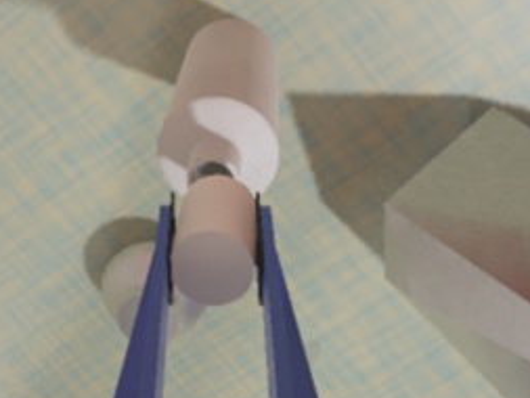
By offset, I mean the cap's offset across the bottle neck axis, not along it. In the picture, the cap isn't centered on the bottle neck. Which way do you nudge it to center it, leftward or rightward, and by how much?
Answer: Leftward, 2.3 mm

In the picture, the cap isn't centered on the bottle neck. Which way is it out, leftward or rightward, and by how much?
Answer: Rightward, 2.3 mm

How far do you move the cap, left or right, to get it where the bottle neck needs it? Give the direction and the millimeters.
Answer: 2.3 mm left
